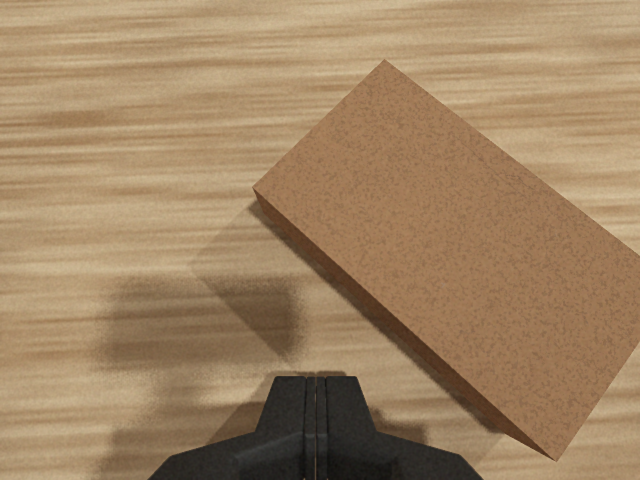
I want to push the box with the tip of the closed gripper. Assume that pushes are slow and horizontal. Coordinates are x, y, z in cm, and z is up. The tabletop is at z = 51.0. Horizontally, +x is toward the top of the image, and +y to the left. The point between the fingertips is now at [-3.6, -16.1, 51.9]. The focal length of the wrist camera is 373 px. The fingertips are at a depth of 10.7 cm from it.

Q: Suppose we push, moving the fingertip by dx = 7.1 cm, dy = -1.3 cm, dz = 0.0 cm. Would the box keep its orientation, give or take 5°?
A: No.

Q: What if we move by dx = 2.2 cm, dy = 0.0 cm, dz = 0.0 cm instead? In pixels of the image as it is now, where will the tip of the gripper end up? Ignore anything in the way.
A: [316, 319]
